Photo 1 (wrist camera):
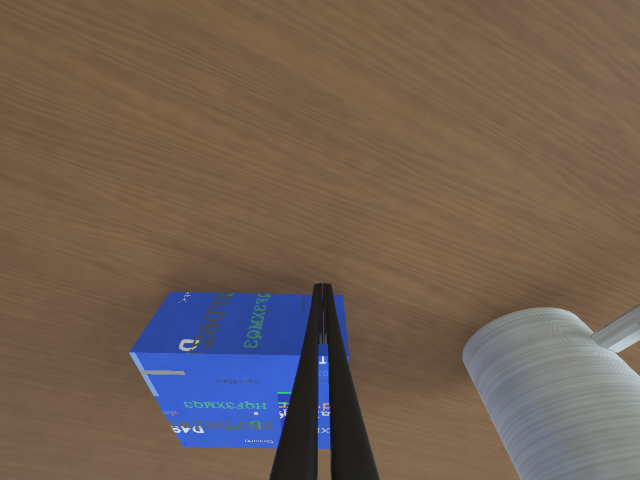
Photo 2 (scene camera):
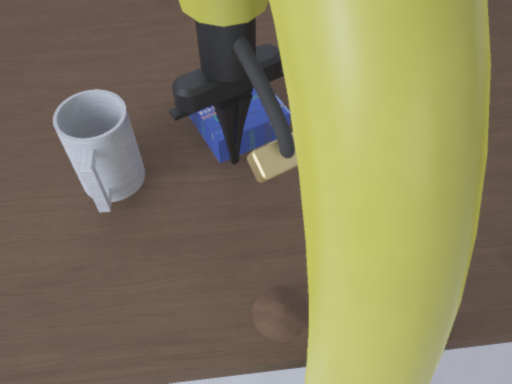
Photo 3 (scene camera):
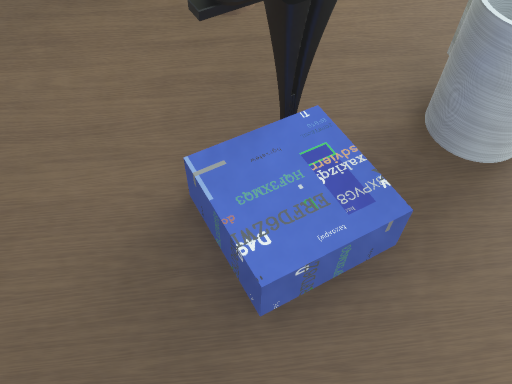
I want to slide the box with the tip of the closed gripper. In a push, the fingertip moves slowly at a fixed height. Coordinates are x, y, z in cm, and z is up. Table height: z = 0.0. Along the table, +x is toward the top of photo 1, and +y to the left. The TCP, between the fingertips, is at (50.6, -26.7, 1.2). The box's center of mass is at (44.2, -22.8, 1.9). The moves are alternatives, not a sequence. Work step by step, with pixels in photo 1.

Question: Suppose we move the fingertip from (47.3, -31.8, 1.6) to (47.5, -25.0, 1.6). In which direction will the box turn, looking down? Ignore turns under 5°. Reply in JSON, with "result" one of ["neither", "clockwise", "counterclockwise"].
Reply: Center of mass: (258, 375)
Path: (414, 337) to (291, 335)
Looking along the push, its line passes 3.3 cm right of the center of mass.
Pushing on the right turns it counterclockwise.
Answer: {"result": "counterclockwise"}

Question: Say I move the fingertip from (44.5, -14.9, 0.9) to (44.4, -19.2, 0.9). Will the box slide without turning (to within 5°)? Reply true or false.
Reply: Center of mass: (258, 375)
Path: (135, 357) to (204, 358)
The line of the push goes through the center of mass.
That leaves almost no lever to turn it.
Answer: true

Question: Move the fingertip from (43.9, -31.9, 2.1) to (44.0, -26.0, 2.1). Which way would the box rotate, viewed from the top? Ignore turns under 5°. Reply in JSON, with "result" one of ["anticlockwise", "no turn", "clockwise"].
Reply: Center of mass: (258, 375)
Path: (408, 382) to (311, 380)
Looking along the push, its line passes 0.2 cm left of the center of mass.
That leaves almost no lever to turn it.
Answer: {"result": "no turn"}

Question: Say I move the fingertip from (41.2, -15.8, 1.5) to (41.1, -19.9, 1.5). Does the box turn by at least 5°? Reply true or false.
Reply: Center of mass: (258, 375)
Path: (161, 394) to (221, 395)
Looking along the push, its line passes 3.2 cm right of the center of mass.
Pushing on the right turns it counterclockwise.
Answer: true

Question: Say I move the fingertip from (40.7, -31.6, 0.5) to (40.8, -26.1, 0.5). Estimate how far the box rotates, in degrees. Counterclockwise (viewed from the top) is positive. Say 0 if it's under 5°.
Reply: Center of mass: (258, 375)
Path: (390, 385) to (313, 384)
Looking along the push, its line passes 3.3 cm left of the center of mass.
Pushing on the left turns it clockwise.
Answer: -11

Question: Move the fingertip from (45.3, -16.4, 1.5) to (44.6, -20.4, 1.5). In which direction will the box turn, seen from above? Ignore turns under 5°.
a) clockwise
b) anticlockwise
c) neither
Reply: Center of mass: (258, 375)
Path: (148, 357) to (218, 365)
Looking along the push, its line passes 0.1 cm right of the center of mass.
That leaves almost no lever to turn it.
Answer: c
